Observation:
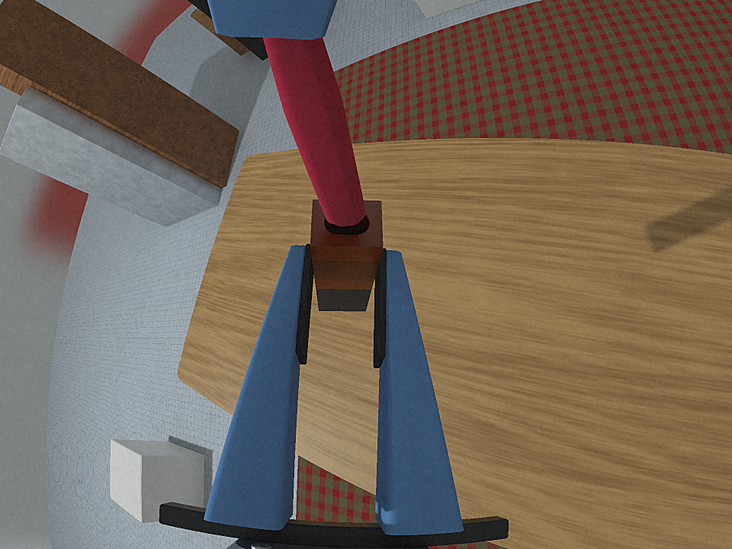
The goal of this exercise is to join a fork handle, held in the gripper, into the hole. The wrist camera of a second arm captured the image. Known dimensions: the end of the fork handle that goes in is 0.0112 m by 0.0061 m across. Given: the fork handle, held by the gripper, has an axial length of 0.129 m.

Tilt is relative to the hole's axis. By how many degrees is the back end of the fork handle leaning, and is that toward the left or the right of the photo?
10°, toward the left.

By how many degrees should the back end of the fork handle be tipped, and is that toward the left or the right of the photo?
10°, toward the right.

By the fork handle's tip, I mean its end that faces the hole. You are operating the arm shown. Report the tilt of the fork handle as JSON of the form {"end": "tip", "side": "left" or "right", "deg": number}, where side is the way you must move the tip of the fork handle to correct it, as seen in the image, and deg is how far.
{"end": "tip", "side": "left", "deg": 10}
